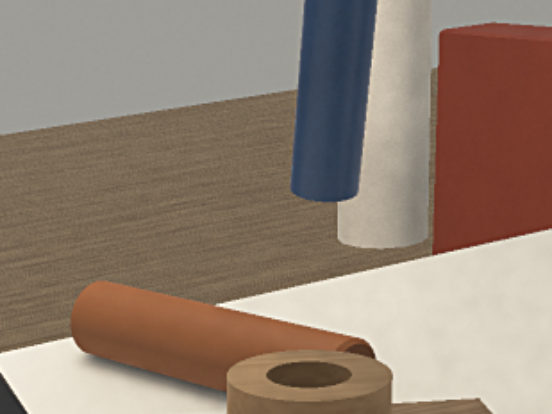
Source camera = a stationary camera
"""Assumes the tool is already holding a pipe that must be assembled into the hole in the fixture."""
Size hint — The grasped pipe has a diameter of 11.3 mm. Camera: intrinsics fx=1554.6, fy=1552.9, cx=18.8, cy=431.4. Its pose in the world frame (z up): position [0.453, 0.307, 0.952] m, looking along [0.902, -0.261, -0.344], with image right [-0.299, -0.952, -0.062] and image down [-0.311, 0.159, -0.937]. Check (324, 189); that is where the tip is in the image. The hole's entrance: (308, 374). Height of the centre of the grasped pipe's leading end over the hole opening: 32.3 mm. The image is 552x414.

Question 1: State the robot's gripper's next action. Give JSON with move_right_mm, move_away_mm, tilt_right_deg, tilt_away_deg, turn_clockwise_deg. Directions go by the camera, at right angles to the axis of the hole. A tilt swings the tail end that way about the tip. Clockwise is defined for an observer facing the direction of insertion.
{"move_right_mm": -2.5, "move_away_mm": -0.9, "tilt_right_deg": -4, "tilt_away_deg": 10, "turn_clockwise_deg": 0}

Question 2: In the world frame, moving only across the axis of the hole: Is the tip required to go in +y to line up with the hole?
Yes

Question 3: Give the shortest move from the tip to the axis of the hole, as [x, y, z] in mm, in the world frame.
[0.4, 2.6, 0.0]

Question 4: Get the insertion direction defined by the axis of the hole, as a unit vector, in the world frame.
[0.00, 0.00, -1.00]

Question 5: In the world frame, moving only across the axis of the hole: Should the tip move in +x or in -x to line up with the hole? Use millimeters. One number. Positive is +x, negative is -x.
0.4

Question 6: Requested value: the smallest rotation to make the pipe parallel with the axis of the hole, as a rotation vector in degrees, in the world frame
[1, 11, 0]
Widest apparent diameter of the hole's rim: 86 px
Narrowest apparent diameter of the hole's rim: 26 px
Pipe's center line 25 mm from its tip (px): (337, 41)
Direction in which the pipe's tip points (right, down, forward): [0.02, 0.86, 0.51]
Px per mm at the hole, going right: 5.9
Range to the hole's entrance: 27.5 cm
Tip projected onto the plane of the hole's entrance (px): (323, 372)
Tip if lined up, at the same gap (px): (309, 190)
